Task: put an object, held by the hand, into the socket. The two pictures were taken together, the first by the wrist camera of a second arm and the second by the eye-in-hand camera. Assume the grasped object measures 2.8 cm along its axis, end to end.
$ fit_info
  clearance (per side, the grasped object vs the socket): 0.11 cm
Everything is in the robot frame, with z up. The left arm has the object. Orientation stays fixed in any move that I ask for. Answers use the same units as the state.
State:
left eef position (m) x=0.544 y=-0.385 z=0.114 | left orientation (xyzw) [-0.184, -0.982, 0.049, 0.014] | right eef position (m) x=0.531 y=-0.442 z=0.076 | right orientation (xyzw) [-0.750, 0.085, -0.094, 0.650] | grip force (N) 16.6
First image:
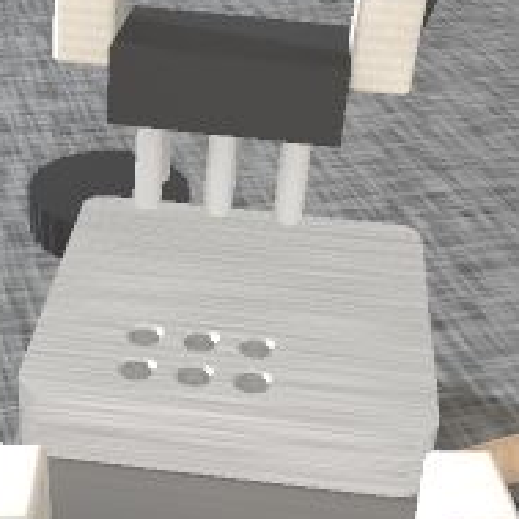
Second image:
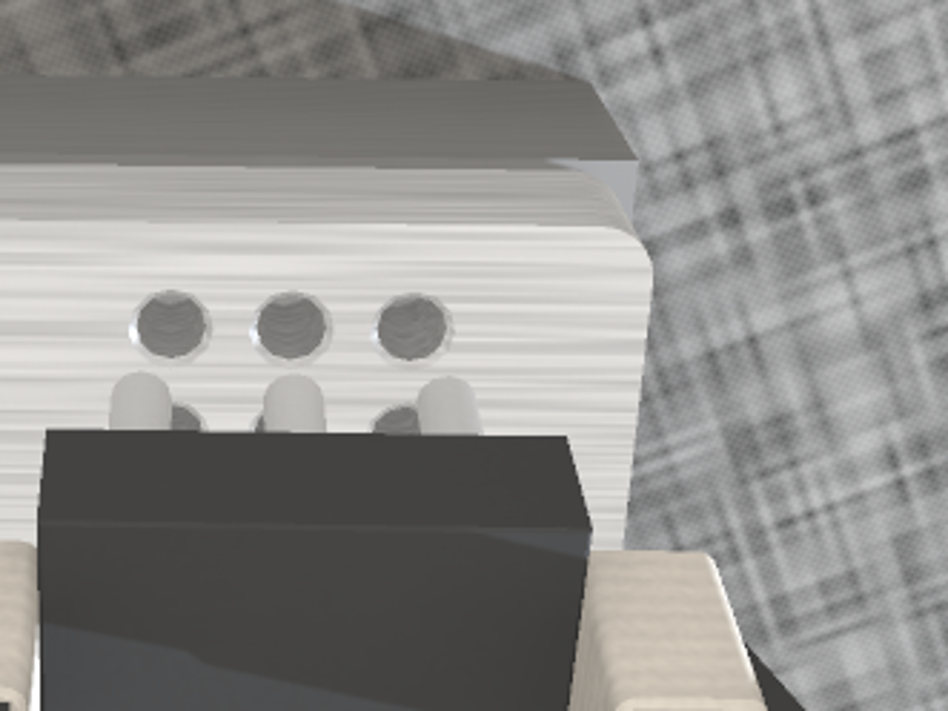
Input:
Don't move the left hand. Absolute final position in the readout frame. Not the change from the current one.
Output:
x=0.544 y=-0.385 z=0.114

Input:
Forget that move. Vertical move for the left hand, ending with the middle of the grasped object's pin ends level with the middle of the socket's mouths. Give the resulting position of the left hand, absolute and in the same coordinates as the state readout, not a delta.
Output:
x=0.544 y=-0.385 z=0.069

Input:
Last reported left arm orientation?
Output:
[-0.184, -0.982, 0.049, 0.014]
